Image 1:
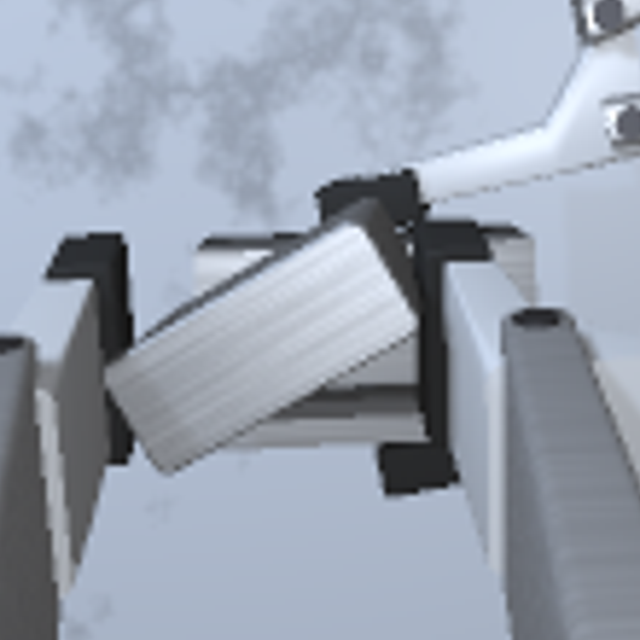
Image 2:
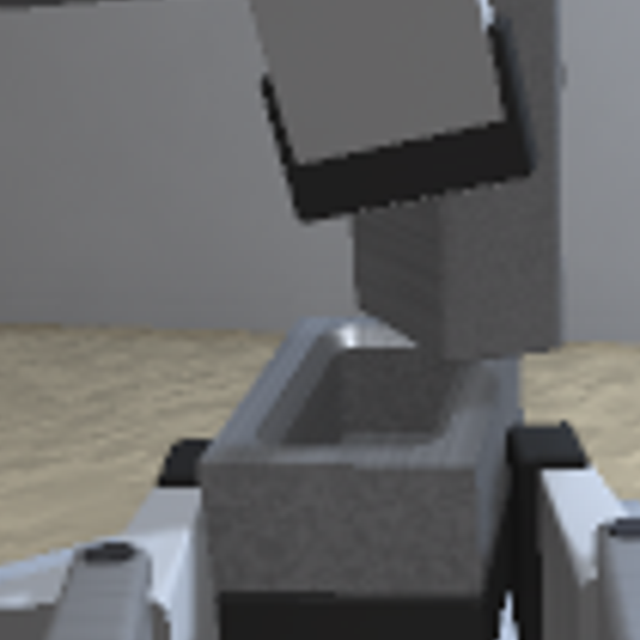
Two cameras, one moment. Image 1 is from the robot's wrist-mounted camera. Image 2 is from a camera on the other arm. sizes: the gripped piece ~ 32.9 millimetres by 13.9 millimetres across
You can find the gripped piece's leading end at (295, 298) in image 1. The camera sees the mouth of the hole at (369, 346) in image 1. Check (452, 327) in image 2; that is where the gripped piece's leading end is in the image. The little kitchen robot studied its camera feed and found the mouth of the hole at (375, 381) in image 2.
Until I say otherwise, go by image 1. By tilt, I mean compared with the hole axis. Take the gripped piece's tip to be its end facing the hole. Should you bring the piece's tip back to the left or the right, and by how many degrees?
The left, 5°

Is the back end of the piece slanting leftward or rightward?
It slants leftward.

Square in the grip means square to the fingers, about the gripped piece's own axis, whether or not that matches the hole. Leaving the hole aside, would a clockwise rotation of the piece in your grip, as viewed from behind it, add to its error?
No

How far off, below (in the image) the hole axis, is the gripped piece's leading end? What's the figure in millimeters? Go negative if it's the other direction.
-7

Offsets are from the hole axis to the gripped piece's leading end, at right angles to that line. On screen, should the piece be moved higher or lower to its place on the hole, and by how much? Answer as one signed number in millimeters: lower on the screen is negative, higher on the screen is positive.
-7 mm

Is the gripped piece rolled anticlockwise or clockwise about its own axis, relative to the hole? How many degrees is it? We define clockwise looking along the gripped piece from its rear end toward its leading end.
Anticlockwise, 28°
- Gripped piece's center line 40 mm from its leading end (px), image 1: (262, 345)
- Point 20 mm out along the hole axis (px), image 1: (376, 372)
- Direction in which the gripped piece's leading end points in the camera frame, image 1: [0.05, -0.16, 0.99]
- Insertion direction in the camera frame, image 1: [-0.03, -0.16, 0.99]
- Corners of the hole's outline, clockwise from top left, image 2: (336, 331), (465, 330), (423, 441), (269, 441)
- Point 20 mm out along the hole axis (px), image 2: (361, 201)
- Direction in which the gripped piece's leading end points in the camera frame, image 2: [0.05, 0.94, 0.33]
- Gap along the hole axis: 3 mm
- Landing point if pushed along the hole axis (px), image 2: (454, 351)
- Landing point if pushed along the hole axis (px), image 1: (295, 295)
